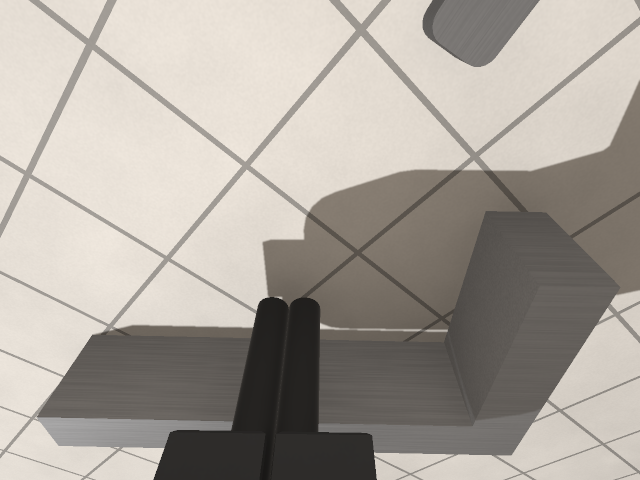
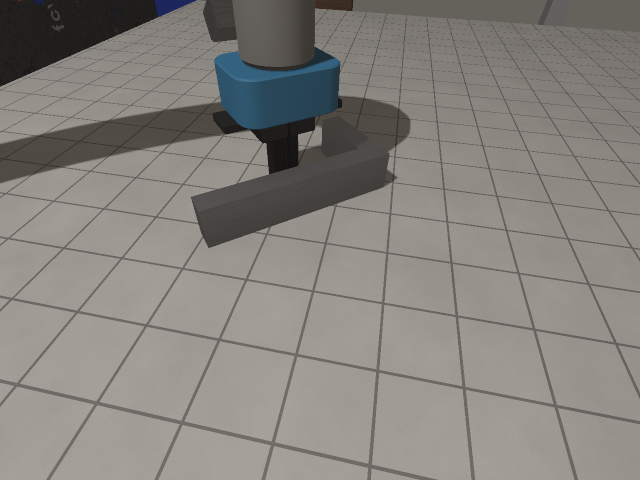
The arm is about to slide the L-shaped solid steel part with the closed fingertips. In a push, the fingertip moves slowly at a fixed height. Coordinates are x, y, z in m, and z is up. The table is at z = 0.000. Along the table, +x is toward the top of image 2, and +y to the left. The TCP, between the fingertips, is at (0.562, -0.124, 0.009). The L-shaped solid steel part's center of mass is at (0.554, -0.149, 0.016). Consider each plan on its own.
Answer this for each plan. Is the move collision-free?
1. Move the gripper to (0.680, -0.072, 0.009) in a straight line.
Yes
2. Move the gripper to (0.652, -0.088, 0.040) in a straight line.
Yes
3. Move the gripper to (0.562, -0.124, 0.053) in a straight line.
Yes
